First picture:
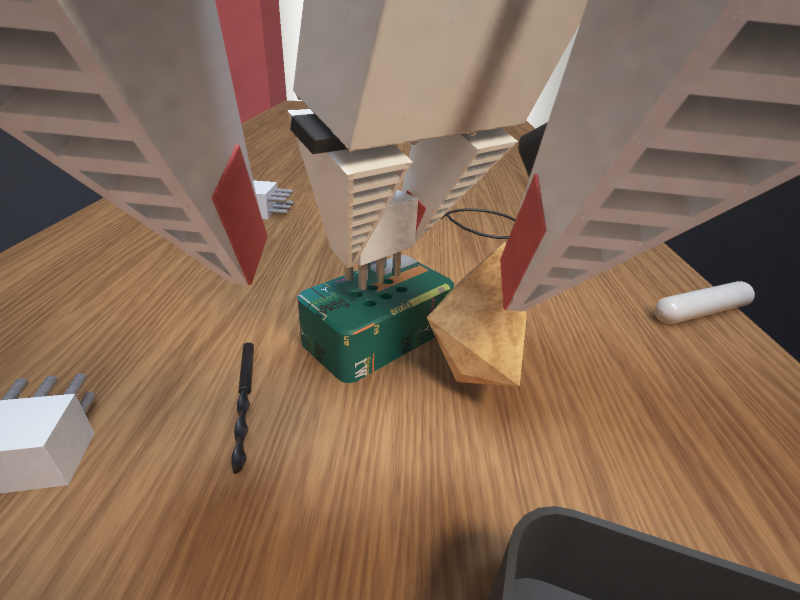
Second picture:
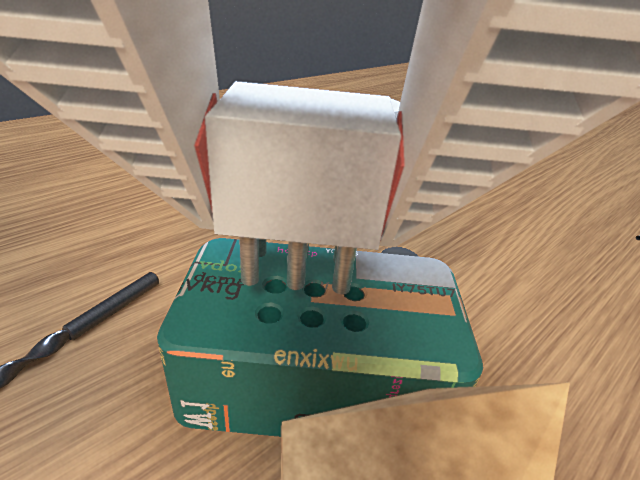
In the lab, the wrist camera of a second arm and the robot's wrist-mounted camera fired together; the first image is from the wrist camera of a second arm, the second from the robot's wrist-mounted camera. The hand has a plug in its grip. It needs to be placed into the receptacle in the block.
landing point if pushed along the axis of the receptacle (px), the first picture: (372, 294)
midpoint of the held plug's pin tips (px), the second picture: (297, 269)
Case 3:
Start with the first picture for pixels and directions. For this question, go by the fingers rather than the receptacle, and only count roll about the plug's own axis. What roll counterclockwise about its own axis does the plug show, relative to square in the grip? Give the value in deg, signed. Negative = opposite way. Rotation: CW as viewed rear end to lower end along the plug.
0
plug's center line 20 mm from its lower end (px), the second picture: (301, 206)
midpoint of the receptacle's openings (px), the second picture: (313, 302)
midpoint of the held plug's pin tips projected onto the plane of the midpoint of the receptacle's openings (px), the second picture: (295, 300)
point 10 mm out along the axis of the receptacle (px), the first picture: (379, 276)
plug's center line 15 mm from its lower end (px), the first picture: (373, 252)
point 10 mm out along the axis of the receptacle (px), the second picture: (316, 275)
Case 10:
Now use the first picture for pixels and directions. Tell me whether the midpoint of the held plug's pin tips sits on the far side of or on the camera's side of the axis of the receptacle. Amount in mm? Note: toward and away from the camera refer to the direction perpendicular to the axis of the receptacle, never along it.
4 mm to the camera's side
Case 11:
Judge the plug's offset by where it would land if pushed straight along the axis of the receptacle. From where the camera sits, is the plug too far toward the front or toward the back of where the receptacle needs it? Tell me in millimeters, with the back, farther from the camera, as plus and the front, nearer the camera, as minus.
-4 mm
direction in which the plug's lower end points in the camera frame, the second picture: [-0.08, 0.82, 0.57]
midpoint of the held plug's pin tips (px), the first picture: (372, 276)
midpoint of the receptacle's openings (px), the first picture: (379, 291)
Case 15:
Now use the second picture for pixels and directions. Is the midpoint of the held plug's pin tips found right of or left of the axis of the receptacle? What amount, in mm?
5 mm left
